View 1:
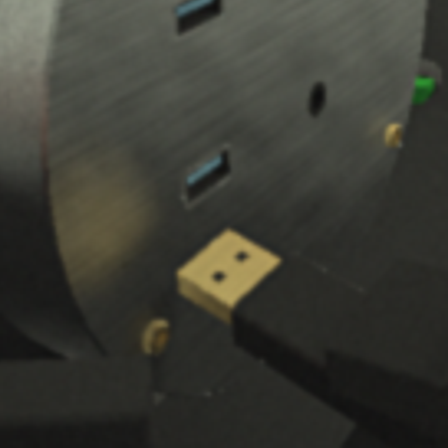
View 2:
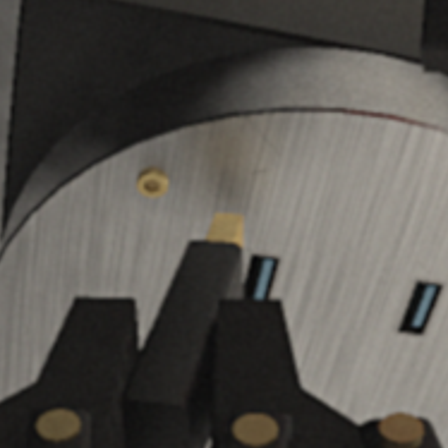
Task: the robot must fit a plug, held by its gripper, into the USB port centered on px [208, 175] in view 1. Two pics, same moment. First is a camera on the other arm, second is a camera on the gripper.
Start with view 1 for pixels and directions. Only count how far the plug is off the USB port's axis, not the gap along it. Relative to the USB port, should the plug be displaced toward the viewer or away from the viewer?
Away from the viewer

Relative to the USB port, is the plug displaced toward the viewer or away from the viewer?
Toward the viewer

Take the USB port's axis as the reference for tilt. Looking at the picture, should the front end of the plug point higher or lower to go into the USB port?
lower

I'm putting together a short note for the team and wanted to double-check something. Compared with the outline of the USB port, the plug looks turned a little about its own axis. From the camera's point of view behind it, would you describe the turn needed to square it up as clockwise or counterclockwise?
Clockwise

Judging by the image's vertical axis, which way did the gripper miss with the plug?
Down

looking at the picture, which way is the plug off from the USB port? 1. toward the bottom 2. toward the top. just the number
1

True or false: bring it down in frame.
False
